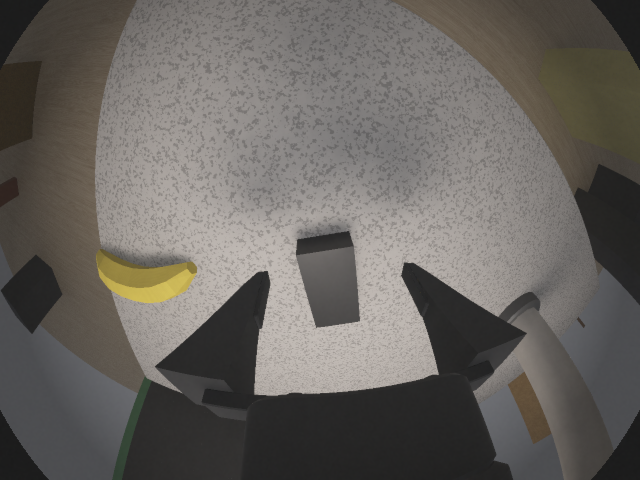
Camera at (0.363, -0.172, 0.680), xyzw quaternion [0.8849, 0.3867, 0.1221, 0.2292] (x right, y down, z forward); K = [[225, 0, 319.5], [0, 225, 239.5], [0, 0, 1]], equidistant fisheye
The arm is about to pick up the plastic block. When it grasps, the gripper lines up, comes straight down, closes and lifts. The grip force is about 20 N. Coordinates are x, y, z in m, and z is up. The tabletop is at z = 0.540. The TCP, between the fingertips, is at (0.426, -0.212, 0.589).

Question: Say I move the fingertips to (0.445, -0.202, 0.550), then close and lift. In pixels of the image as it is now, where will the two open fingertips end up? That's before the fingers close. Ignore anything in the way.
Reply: (308, 249) and (408, 244)

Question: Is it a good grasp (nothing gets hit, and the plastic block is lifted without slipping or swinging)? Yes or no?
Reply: No
